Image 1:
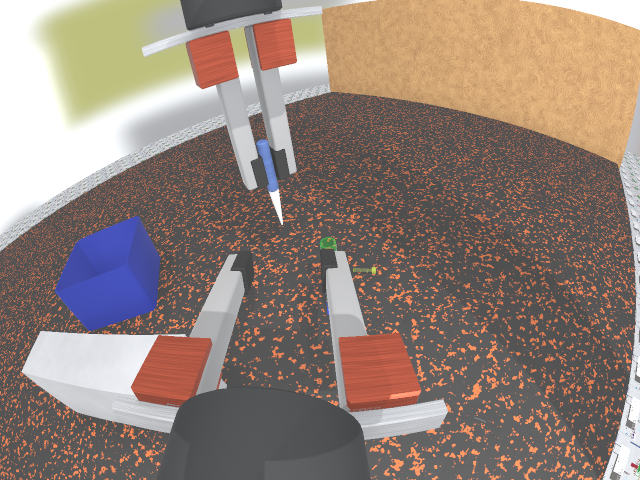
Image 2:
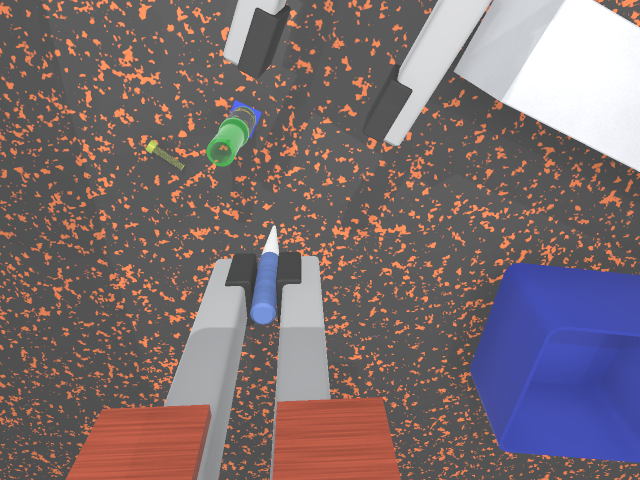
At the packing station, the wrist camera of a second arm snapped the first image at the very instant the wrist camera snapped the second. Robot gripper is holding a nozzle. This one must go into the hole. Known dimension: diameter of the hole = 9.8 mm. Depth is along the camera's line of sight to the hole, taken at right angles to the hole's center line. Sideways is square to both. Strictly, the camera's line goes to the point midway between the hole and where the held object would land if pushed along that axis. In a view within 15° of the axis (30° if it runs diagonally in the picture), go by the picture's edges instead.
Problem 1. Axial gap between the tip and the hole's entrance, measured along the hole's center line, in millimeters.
7 mm
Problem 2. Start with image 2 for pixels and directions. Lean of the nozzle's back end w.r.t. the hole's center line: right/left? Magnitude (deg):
0 deg
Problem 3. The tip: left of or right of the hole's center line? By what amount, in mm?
34 mm right
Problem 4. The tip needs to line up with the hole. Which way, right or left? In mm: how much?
34 mm left
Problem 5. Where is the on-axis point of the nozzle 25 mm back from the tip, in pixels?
(271, 249)
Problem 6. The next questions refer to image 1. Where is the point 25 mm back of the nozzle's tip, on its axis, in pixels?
(276, 199)
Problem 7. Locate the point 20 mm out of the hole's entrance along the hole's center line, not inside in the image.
(325, 223)
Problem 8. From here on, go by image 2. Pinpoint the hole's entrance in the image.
(220, 152)
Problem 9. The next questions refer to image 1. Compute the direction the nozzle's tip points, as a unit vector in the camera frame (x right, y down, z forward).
[0.11, 0.71, 0.69]
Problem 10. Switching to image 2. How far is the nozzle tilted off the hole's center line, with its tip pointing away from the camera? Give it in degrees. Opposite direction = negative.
0
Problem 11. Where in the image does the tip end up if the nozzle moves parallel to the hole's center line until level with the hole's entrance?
(275, 221)
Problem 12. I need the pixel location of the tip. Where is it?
(274, 227)
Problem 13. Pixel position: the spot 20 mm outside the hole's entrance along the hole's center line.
(213, 164)
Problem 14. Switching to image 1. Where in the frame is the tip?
(282, 224)
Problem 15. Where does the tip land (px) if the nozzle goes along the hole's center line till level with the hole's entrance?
(284, 230)
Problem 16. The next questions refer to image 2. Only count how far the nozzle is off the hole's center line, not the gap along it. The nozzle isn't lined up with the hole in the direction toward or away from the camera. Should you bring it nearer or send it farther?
Nearer
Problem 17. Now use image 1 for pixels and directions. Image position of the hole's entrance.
(327, 242)
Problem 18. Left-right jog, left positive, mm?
-33 mm
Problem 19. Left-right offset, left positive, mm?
33 mm
